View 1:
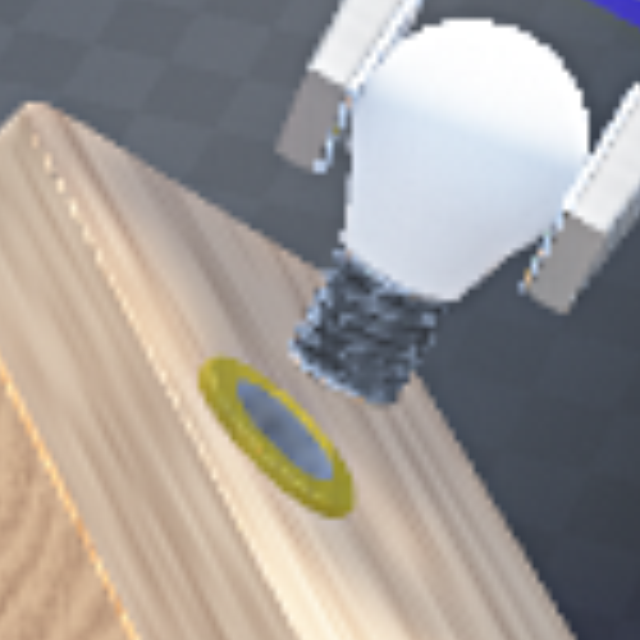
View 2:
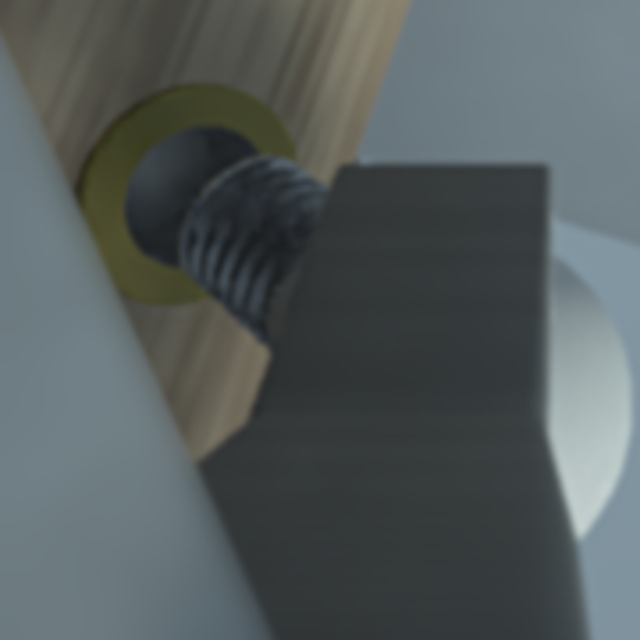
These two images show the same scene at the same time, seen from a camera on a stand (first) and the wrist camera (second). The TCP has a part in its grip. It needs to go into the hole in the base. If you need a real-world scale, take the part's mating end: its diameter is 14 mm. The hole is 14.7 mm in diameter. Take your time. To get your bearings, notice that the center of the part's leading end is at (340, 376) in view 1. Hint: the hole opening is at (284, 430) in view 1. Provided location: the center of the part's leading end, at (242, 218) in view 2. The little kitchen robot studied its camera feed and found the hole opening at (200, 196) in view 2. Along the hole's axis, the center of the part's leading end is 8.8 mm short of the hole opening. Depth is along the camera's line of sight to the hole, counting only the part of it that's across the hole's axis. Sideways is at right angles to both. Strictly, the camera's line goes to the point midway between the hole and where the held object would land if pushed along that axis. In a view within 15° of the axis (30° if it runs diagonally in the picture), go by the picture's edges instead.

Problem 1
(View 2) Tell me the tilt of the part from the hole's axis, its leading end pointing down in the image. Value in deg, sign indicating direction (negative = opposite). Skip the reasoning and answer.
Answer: -8
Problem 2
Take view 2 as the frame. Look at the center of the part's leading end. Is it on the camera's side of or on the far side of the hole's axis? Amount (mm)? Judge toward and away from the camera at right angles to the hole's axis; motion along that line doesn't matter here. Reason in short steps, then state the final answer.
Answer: View 2: leading end at (242, 218), hole at (200, 196)
View 1: leading end at (340, 376), hole at (284, 430)
Let g be the gap along the axis, d the offset away from view 2's camera, and s the offset downward in view 2
s ≈ -0.1 mm
In view 2 it looks 4.4 mm out along the axis: 0.49 g + 0.87 d = 4.4
In view 1 it looks 8.4 mm out along the axis: 0.96 g - 0.15 d + 0.23 s = 8.4
Solving: g = 8.8 mm, d = 0.1 mm
So: 0.1 mm to the far side
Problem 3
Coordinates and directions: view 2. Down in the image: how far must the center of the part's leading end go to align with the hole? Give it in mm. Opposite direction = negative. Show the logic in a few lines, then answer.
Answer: Leading end at (242, 218), hole at (200, 196)
Gap along the axis ≈ 8.8 mm
Pushed straight in, it lands at (200, 196)
Its miss has a component of 0.9 px up in the image
Scale that way ≈ 10.47 px/mm
Offset = 0.9 / 10.47 = 0.1 mm
So: 0.1
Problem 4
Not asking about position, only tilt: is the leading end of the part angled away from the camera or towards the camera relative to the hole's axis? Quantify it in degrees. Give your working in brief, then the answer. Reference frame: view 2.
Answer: Leading end at (242, 218)
30 mm back along its center line: (467, 400)
If it were straight, that would be at (443, 323)
The difference has a component of 68.1 px away from the camera
At about 8.99 px/mm, that's 68.1 / 8.99 = 7.6 mm
Its rear end leans asin(7.6 / 30) = 15° that way, so its leading end points towards the camera
So: 15° towards
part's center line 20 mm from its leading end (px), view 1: (426, 219)
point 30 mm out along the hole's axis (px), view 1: (477, 244)
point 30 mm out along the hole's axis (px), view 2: (371, 287)
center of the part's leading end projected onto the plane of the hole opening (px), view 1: (284, 430)
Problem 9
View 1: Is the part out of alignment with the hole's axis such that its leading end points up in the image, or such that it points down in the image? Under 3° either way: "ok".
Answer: down
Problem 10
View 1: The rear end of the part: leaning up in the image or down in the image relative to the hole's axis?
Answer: up
